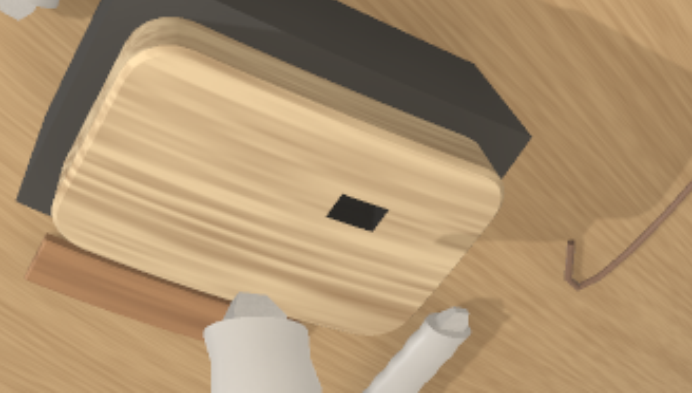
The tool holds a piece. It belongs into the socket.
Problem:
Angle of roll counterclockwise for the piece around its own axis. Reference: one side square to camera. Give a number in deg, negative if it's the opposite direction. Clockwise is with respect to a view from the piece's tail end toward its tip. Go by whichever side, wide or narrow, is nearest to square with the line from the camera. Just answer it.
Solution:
-31

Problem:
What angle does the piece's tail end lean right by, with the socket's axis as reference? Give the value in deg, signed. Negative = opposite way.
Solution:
2

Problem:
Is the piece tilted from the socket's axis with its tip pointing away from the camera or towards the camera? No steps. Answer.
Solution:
towards

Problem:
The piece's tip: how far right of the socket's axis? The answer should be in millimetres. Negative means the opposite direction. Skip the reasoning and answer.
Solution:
-20

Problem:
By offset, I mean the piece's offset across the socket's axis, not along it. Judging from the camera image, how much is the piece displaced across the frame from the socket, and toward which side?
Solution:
20 mm toward the left

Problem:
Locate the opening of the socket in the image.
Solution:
(357, 213)

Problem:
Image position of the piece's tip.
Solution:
(250, 297)

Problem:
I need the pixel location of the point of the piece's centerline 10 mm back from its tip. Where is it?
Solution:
(259, 351)

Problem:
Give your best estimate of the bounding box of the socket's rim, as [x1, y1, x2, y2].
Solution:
[325, 193, 389, 232]

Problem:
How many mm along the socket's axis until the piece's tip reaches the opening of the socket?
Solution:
18 mm

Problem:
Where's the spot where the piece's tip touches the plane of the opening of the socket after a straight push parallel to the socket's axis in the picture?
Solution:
(242, 227)

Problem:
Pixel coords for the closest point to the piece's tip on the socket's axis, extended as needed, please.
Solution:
(379, 280)

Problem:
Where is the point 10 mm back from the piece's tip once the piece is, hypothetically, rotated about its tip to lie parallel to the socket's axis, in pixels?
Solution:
(255, 343)
